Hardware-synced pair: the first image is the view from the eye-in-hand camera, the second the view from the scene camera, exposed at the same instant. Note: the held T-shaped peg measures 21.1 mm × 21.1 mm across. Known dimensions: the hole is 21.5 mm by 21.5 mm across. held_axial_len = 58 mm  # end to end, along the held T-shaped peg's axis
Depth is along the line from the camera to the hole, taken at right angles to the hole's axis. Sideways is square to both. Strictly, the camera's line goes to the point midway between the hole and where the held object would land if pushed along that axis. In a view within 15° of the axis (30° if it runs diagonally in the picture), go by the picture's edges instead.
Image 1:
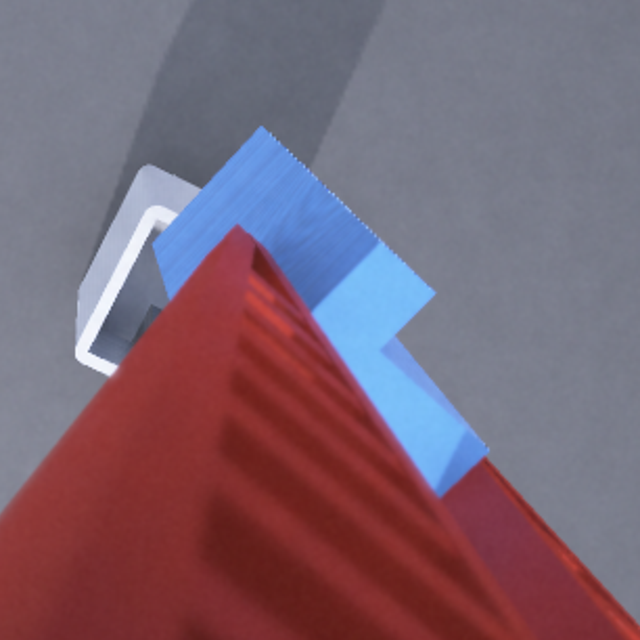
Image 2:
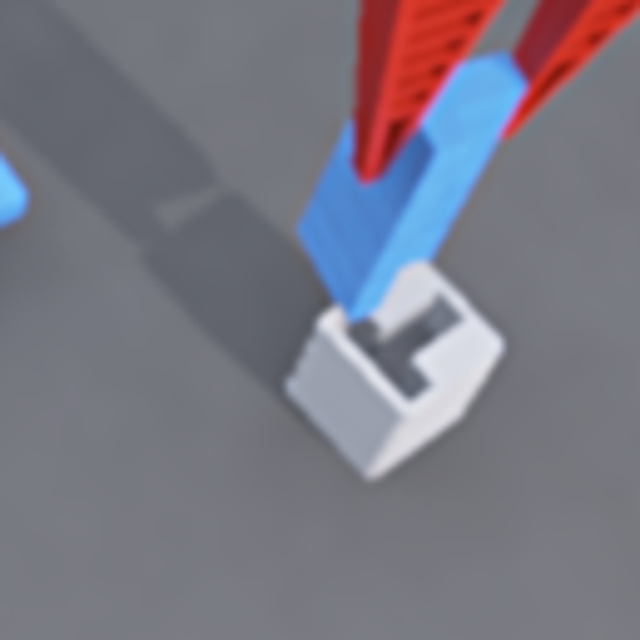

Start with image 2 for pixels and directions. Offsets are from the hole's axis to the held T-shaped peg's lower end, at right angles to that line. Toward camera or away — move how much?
8.3 mm toward the camera.
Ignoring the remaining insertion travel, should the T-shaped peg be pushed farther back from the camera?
No.
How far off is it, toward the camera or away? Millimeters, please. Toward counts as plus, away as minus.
-8.3 mm
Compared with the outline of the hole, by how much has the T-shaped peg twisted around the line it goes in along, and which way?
Clockwise, 15.7°.
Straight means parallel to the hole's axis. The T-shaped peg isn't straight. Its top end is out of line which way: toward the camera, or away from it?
away
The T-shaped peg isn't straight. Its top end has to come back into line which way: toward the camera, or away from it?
toward
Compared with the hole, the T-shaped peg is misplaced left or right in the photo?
Left
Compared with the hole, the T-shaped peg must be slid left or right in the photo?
Right
